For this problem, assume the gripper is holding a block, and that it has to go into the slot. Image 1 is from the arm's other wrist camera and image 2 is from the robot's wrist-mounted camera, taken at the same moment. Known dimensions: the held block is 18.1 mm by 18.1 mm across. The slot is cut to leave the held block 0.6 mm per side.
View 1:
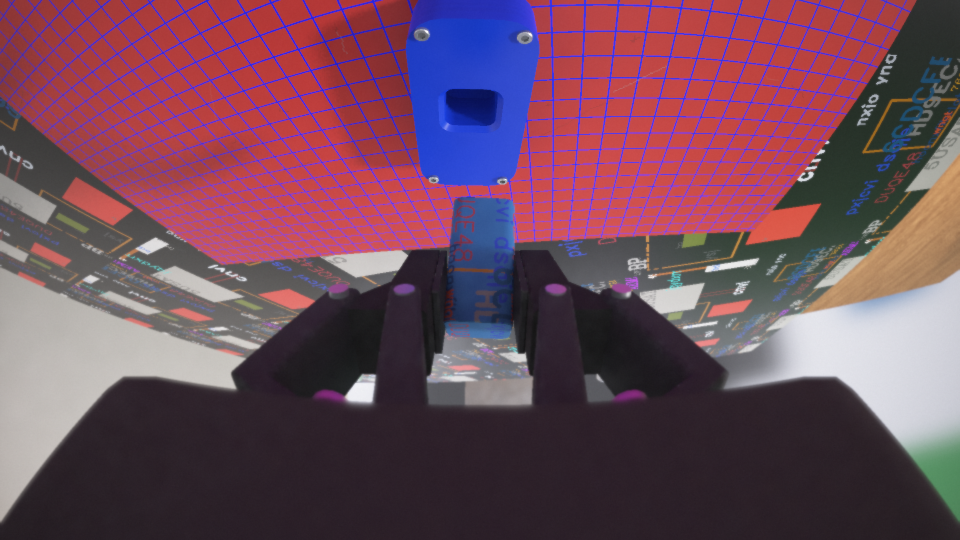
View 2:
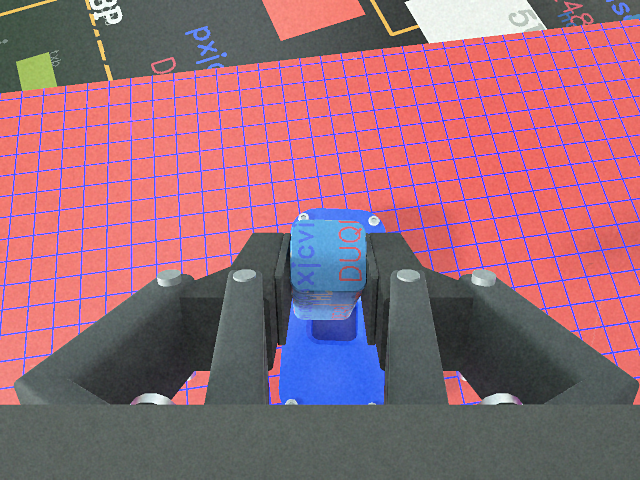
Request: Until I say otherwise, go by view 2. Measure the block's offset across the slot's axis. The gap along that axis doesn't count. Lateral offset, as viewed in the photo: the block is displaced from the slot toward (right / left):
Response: Left
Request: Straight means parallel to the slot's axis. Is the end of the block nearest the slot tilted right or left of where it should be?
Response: left
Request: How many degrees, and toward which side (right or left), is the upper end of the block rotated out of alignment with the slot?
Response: 3° to the right
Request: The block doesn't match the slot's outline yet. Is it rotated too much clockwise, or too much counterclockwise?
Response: It's rotated too much counterclockwise.
